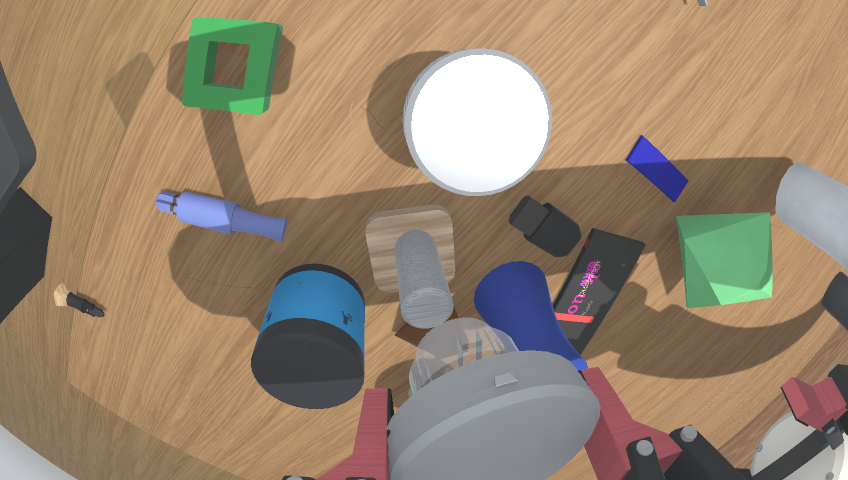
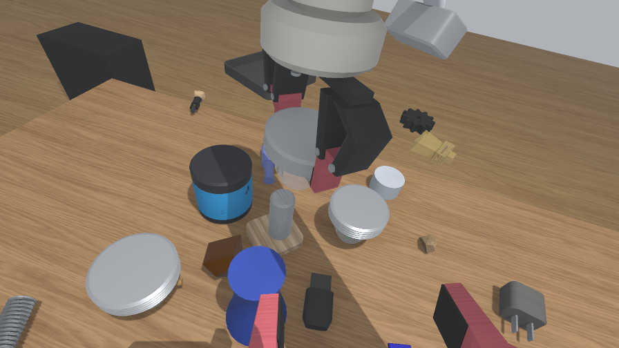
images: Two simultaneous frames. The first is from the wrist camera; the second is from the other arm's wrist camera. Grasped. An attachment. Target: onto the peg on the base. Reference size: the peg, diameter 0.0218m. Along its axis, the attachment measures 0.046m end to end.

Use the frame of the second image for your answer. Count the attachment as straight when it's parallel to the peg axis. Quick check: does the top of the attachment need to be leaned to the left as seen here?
Yes.
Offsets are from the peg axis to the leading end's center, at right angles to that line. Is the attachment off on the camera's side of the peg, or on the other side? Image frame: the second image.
the camera's side
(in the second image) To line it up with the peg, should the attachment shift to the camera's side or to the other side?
the other side
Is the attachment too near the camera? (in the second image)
Yes
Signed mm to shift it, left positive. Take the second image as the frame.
8.6 mm
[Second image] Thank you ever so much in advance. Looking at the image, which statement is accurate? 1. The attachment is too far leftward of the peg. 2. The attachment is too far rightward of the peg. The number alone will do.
2
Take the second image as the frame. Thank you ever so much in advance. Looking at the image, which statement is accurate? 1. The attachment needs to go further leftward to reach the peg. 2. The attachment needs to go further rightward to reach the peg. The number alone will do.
1
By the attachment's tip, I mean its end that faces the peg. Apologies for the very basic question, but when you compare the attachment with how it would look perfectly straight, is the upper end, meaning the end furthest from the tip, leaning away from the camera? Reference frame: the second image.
No
